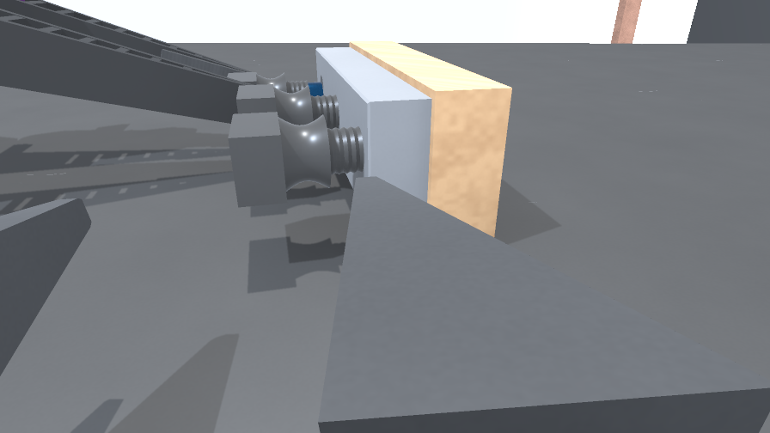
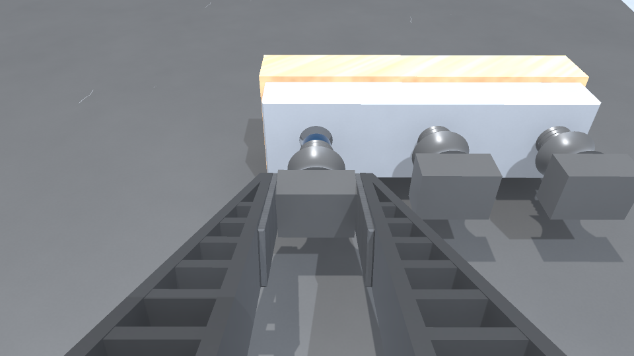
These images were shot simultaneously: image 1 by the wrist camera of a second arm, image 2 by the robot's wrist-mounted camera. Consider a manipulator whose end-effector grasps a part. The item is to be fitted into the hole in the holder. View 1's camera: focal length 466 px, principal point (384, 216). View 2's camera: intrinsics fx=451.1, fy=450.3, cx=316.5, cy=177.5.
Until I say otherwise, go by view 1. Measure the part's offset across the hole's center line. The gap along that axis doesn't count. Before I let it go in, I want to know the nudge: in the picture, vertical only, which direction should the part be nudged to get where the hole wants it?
Up
